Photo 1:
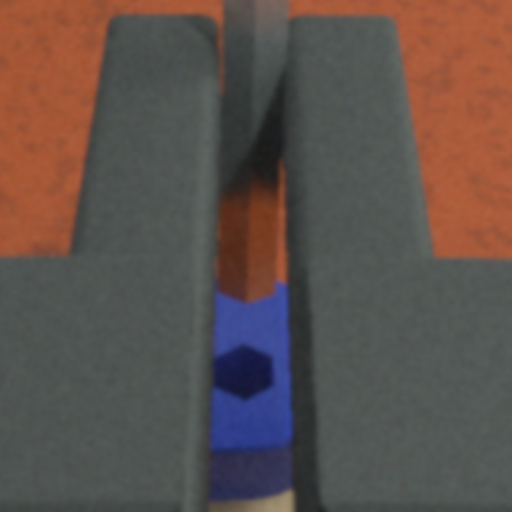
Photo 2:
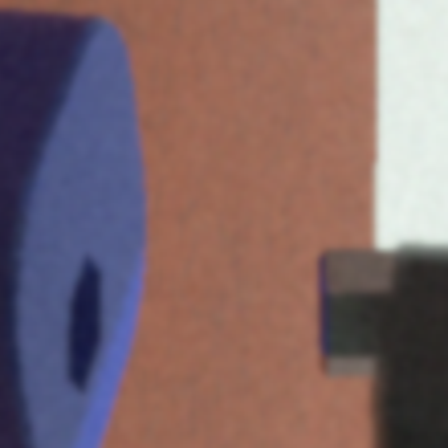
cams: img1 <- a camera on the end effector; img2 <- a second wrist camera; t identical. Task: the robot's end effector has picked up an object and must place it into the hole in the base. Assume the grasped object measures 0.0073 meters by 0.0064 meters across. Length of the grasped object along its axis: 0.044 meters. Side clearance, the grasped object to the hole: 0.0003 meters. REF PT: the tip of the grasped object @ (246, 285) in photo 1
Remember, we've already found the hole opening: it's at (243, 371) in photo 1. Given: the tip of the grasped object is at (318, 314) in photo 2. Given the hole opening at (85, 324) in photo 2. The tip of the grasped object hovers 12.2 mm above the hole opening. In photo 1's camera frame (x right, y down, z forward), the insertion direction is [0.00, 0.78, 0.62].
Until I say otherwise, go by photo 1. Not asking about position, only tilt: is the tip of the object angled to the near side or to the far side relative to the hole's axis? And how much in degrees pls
near side, 9°
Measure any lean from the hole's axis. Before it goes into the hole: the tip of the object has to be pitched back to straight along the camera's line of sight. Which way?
Away from the lens
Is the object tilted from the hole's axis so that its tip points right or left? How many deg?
left, 1°
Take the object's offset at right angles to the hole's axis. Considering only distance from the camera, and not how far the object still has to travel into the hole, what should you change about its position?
Move it closer to the camera
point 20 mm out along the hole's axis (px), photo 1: (243, 255)
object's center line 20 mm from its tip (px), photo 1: (251, 134)
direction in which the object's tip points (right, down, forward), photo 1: [-0.02, 0.87, 0.48]
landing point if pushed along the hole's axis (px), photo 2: (96, 299)
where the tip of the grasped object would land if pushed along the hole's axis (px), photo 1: (246, 354)
